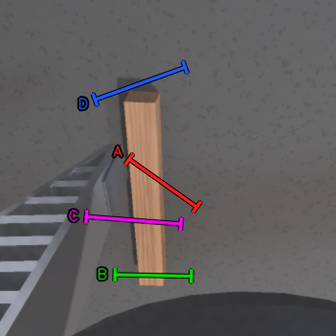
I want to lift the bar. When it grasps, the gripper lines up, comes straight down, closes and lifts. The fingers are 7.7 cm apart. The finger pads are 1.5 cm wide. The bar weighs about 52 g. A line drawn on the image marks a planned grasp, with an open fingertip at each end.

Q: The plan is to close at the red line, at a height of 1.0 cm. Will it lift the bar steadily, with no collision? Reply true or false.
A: false
